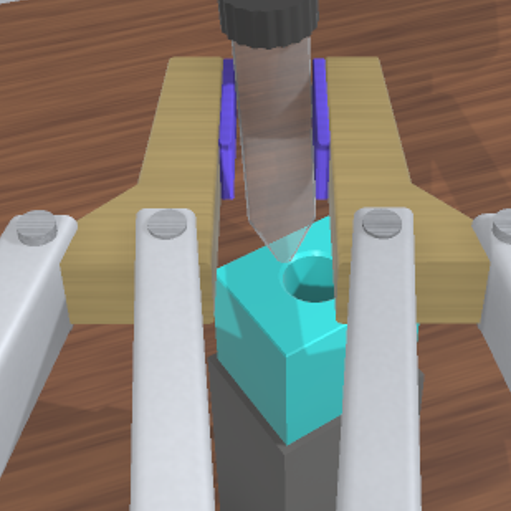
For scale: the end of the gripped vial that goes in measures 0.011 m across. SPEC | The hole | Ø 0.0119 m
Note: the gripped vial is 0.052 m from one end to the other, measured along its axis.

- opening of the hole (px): (314, 275)
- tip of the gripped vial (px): (284, 257)
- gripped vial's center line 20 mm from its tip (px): (278, 164)
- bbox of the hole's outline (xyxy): [282, 253, 346, 299]
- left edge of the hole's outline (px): (282, 275)
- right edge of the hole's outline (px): (346, 276)
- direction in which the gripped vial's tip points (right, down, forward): [0.05, 0.78, 0.63]
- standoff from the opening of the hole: 17.8 mm
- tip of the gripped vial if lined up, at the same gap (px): (315, 204)
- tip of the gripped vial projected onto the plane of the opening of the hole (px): (285, 329)

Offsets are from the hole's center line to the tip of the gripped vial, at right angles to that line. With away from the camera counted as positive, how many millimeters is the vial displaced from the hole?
-12.9 mm

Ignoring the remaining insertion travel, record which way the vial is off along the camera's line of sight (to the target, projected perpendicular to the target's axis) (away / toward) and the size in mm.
Toward, 12.9 mm

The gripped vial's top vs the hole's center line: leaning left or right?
left
